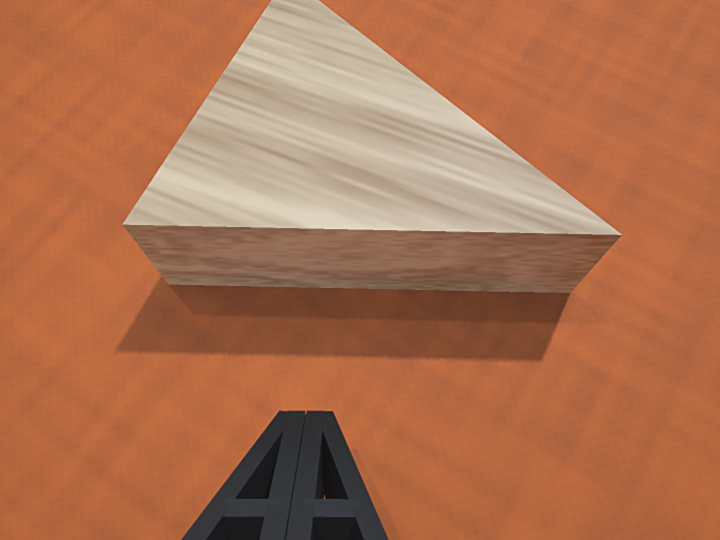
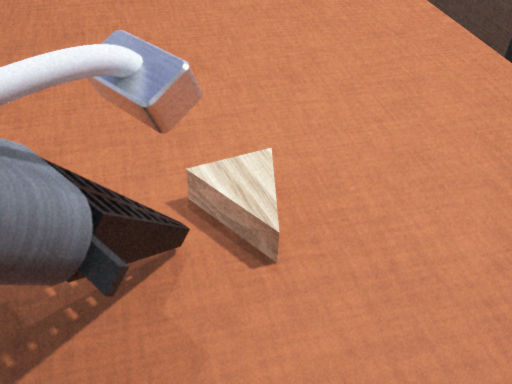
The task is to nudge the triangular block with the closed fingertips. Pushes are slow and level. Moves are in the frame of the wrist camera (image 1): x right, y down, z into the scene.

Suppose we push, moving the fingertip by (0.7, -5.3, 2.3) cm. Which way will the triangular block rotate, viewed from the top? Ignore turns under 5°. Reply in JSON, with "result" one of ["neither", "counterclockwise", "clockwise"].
{"result": "neither"}

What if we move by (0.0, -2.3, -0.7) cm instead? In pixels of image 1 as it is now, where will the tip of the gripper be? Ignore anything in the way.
(303, 325)
